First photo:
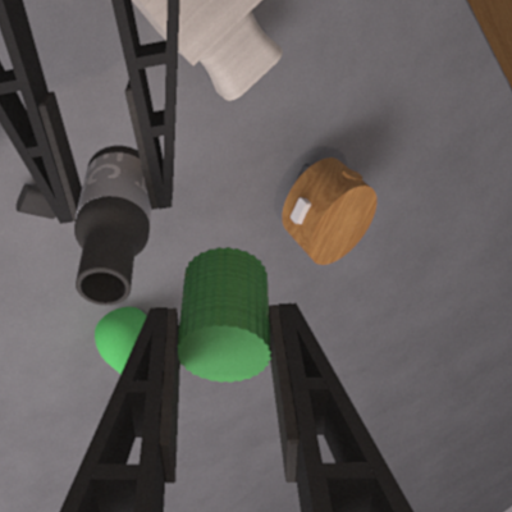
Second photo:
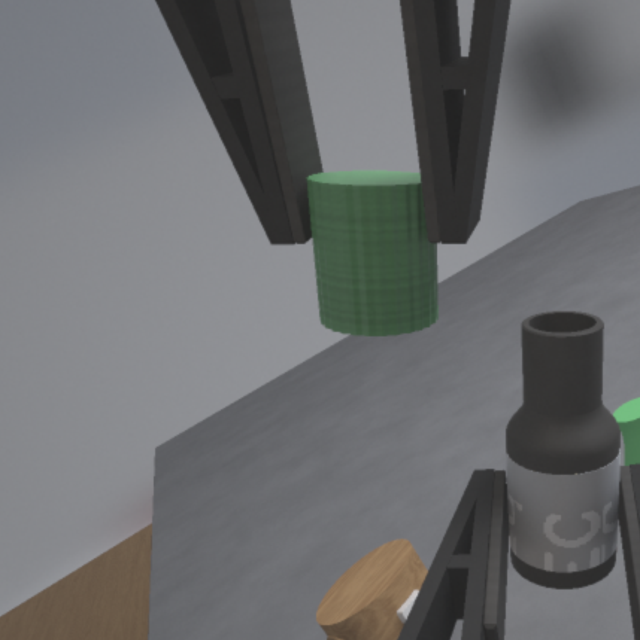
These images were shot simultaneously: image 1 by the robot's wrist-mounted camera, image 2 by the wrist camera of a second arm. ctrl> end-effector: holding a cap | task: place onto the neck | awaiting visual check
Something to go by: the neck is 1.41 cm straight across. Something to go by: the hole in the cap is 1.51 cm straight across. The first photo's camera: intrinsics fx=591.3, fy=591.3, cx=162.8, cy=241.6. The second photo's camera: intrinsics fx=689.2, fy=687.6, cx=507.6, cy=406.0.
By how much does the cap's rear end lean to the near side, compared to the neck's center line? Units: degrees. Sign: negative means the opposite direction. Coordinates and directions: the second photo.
1
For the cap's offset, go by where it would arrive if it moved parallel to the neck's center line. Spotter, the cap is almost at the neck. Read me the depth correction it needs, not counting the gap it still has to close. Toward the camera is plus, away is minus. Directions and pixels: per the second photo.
+3 mm
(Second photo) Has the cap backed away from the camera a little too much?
Yes
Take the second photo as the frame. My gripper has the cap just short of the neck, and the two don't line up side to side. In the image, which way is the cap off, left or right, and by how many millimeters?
Left, 31 mm
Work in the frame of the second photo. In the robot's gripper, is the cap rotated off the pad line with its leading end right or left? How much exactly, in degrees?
3 deg left
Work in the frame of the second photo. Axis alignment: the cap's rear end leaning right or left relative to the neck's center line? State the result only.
right
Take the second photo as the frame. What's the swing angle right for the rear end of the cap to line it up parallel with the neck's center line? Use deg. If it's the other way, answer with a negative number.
-3
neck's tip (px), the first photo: (103, 287)
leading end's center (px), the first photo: (225, 277)
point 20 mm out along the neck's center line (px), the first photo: (93, 352)
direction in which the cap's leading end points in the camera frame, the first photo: [0.10, -0.68, 0.73]
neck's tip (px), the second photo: (562, 322)
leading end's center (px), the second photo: (380, 317)
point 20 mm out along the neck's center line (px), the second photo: (562, 201)
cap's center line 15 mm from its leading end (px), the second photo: (375, 228)
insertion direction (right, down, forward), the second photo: [0.03, 0.91, 0.41]
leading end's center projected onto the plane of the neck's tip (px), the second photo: (381, 327)
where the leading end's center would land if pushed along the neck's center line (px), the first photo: (225, 272)
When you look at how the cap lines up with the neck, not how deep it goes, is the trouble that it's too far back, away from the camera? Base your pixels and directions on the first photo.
No
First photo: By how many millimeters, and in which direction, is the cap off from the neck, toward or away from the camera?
8 mm toward the camera
